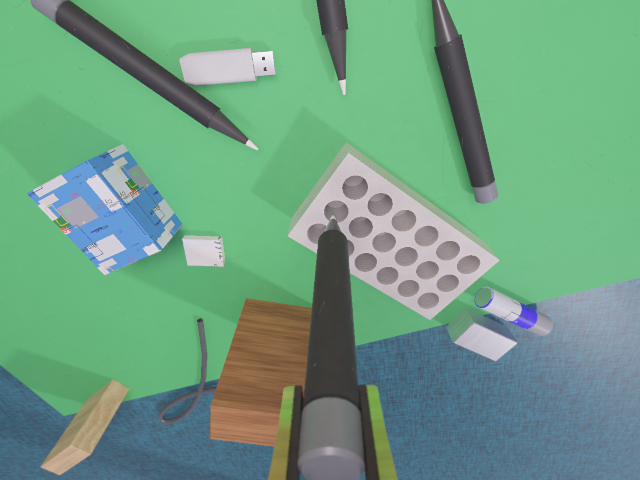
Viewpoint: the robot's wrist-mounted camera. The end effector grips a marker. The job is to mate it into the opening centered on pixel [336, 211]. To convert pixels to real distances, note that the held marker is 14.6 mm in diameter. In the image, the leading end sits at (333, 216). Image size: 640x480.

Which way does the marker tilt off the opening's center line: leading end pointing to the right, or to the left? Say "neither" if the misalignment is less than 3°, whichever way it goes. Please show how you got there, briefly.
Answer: Leading end at (333, 216)
50 mm back along its center line: (332, 262)
If it were straight, that would be at (334, 265)
The difference has a component of 1.9 px to the left
At about 2.27 px/mm, that's 1.9 / 2.27 = 0.8 mm
Its tail end leans asin(0.8 / 50) = 1° that way, so its leading end points to the right
Final answer: neither
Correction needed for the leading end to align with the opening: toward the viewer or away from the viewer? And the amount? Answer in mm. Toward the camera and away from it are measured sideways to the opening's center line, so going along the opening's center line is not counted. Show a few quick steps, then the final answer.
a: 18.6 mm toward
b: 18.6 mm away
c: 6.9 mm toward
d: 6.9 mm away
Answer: Leading end at (333, 216), opening at (336, 211)
Gap along the axis ≈ 20.7 mm
Pushed straight in, it lands at (332, 202)
Its miss has a component of 10.0 px toward the viewer
Scale that way ≈ 1.45 px/mm
Offset = 10.0 / 1.45 = 6.9 mm
Final answer: d
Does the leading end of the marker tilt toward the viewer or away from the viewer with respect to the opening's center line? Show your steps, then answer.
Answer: Leading end at (333, 216)
50 mm back along its center line: (332, 262)
If it were straight, that would be at (334, 265)
The difference has a component of 3.0 px toward the viewer
At about 1.88 px/mm, that's 3.0 / 1.88 = 1.6 mm
Its tail end leans asin(1.6 / 50) = 2° that way, so its leading end points away from the viewer
Final answer: Away
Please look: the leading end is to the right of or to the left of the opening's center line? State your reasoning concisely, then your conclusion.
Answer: Leading end at (333, 216), opening at (336, 211)
Gap along the axis ≈ 20.7 mm
Pushed straight in, it lands at (332, 202)
Its miss has a component of 3.3 px to the left
Scale that way ≈ 1.58 px/mm
Offset = 3.3 / 1.58 = 2.1 mm
Final answer: Left
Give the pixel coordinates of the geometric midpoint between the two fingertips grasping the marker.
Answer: (330, 392)
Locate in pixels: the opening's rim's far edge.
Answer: (336, 222)
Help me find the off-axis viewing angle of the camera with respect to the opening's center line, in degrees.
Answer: 25°
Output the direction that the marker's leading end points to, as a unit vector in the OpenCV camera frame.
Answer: [0.04, -0.47, 0.88]
